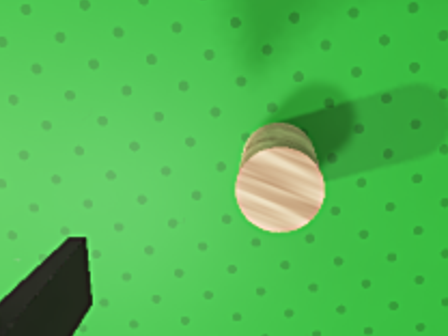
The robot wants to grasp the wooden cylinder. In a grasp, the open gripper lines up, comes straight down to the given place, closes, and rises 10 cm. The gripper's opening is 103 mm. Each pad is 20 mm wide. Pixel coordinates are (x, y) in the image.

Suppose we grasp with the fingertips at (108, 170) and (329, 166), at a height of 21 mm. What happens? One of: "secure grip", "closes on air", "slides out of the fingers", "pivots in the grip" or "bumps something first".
secure grip
